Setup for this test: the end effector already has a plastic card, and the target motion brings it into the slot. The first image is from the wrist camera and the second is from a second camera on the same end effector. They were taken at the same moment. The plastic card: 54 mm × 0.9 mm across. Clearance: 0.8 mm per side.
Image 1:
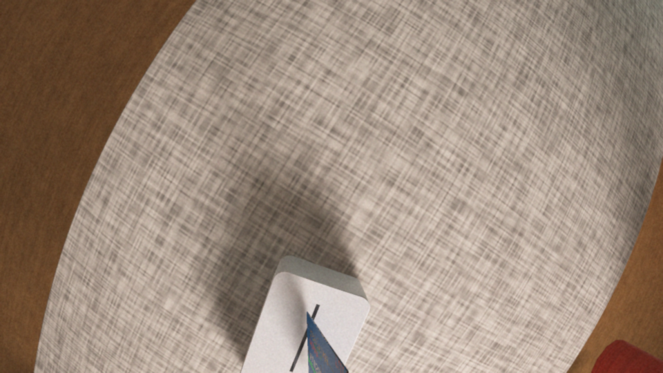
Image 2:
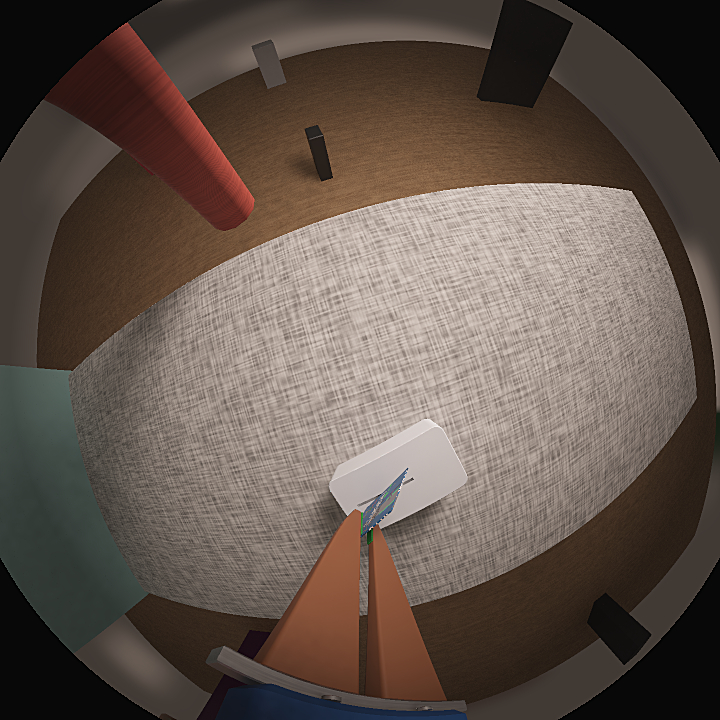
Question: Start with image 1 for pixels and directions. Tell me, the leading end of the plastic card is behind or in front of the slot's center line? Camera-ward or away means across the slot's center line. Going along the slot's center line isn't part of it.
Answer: behind
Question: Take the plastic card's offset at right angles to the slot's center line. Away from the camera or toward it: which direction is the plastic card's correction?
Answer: Toward the camera.
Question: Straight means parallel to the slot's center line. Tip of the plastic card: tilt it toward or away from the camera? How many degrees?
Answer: Toward, 6°
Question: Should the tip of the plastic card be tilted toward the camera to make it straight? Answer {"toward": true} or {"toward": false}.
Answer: {"toward": true}
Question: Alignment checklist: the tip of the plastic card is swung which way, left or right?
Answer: left
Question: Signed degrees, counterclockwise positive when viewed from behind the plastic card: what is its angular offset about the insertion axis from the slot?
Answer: +20
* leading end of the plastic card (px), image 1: [308, 349]
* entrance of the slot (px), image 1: [304, 340]
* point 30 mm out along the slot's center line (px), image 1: [302, 363]
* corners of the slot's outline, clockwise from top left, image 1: [316, 303], [320, 305], [292, 372], [289, 371]
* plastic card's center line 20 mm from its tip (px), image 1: [314, 361]
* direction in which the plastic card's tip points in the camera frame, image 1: [-0.26, 0.07, 0.96]
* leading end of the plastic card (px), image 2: [387, 489]
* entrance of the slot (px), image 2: [385, 493]
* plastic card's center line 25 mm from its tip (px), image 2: [381, 499]
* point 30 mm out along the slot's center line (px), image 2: [386, 509]
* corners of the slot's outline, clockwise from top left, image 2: [356, 505], [412, 477], [414, 479], [358, 507]
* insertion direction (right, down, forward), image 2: [0.06, 0.08, 1.00]
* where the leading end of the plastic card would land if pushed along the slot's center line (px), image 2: [386, 487]
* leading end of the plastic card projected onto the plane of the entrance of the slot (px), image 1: [308, 346]
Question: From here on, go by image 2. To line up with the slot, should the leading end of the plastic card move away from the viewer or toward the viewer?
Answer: away
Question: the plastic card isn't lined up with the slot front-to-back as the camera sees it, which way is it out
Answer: forward, toward the camera
